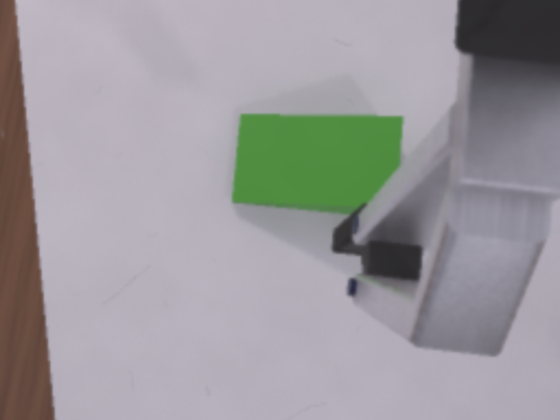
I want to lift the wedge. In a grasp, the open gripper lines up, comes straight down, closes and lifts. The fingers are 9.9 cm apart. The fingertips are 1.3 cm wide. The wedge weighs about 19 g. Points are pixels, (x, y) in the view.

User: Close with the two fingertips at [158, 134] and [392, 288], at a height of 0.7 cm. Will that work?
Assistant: No
